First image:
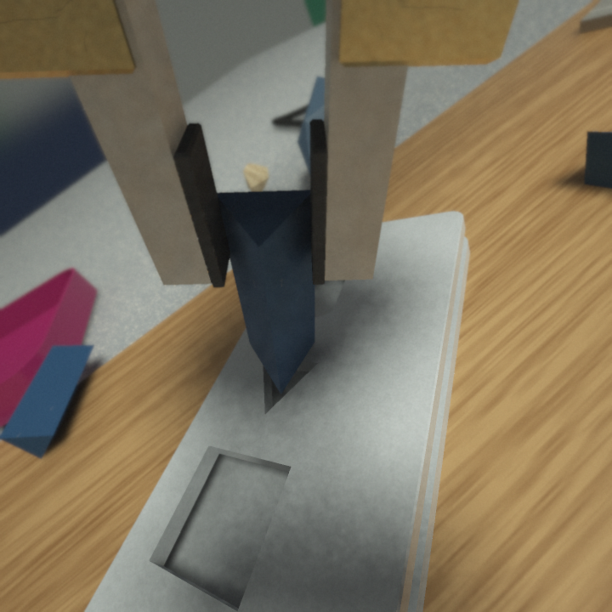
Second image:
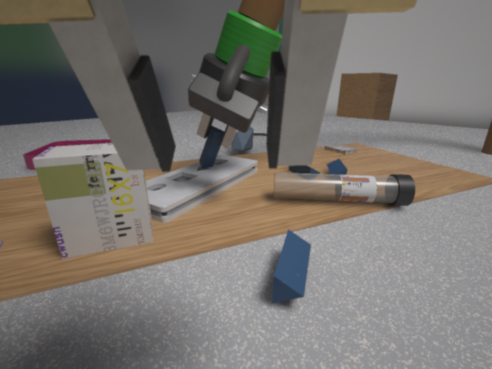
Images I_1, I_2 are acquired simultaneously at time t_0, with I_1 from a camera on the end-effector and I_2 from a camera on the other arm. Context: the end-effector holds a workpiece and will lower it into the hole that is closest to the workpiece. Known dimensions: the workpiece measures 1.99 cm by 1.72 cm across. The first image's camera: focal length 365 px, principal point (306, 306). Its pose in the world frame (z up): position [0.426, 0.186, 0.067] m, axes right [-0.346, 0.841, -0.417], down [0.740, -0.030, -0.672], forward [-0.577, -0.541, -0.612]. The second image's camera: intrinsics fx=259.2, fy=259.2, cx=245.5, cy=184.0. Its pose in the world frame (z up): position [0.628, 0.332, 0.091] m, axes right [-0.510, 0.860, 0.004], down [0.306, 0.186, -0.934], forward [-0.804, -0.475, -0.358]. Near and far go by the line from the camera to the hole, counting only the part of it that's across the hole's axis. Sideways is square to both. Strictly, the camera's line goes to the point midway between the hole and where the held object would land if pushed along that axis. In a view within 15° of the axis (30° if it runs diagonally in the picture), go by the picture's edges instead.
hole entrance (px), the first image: (281, 377)
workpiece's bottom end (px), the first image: (281, 358)
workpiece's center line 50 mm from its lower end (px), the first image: (263, 216)
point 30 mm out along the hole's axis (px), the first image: (225, 309)
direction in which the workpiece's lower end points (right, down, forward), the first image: [0.02, 0.65, 0.76]
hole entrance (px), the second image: (202, 168)
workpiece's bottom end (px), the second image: (204, 165)
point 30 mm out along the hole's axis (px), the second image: (201, 145)
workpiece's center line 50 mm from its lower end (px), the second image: (216, 131)
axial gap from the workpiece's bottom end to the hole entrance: 3 mm
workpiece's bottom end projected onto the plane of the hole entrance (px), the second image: (204, 167)
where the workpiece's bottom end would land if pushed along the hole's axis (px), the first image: (287, 365)

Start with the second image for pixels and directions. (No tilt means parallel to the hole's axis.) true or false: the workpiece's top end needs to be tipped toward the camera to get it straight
false

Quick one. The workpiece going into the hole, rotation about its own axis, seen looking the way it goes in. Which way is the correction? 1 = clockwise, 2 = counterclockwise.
1

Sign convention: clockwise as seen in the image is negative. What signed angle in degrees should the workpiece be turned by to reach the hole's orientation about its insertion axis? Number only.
-22

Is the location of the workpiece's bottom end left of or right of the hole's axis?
right

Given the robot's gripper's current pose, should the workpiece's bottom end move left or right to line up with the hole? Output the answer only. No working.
left

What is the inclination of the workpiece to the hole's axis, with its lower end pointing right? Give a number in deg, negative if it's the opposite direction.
-20

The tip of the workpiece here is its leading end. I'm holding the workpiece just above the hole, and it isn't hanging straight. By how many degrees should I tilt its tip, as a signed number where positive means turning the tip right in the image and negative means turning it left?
20°

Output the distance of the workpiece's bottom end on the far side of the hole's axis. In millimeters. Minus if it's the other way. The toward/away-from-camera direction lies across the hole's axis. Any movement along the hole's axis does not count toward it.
3

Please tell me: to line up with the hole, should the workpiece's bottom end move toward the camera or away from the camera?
toward
